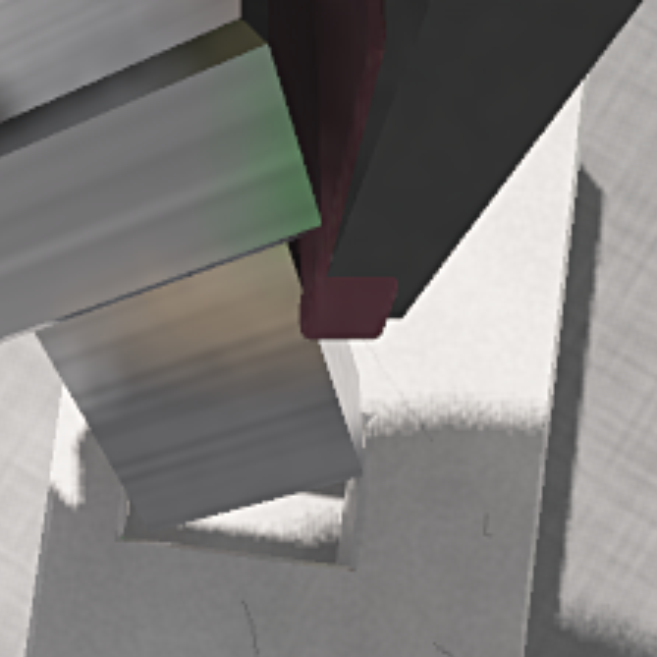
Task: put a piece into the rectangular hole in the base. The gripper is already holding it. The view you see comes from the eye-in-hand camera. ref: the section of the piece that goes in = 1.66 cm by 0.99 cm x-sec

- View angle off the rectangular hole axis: 24°
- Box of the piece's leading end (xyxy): [159, 389, 357, 530]
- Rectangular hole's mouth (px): (245, 477)
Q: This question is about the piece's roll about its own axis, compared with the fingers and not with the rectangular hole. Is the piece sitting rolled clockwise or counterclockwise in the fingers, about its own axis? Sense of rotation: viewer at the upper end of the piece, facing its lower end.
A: Clockwise
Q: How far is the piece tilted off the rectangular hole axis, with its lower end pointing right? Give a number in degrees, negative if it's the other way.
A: 30
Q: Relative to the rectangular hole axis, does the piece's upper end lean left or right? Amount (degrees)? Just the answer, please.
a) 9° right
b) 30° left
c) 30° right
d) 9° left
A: b
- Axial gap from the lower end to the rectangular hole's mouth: 7.2 mm
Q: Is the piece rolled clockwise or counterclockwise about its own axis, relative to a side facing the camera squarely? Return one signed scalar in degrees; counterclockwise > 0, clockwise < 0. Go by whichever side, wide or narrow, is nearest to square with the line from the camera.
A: -17
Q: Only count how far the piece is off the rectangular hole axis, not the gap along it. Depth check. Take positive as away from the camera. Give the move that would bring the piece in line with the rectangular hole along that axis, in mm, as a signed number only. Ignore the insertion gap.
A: +1.8
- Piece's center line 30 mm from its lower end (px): (93, 86)
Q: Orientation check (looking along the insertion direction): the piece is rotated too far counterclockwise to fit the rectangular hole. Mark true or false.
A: True
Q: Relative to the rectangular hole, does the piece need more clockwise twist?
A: Yes.
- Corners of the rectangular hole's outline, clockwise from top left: (142, 391), (367, 420), (350, 563), (122, 533)
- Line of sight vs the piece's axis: 48°
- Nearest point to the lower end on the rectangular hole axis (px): (257, 437)
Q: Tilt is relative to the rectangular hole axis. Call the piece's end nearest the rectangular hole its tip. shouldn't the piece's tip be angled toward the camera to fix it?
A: no
